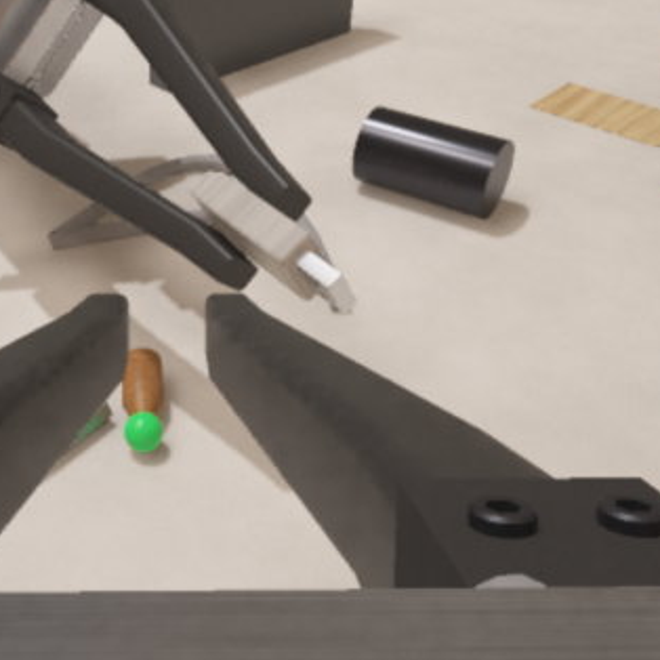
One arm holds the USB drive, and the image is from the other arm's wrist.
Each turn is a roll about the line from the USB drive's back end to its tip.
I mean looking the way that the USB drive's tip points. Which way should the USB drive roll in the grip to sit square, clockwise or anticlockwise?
clockwise

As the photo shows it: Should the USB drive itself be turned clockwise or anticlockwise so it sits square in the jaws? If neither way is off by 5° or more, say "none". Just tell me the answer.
anticlockwise

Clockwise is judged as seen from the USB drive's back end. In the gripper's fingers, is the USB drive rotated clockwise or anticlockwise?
anticlockwise

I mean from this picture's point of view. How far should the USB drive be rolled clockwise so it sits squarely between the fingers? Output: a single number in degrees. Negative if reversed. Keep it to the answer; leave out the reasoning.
-18

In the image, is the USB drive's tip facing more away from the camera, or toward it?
toward
